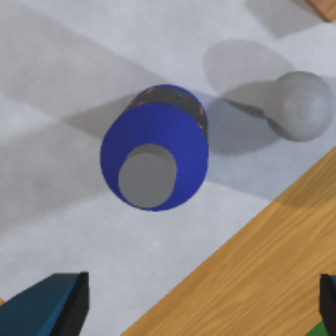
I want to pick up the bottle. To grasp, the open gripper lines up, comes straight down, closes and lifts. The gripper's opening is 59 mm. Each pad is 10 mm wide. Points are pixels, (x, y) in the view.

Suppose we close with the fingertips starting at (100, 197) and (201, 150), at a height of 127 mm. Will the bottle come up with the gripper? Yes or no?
Yes
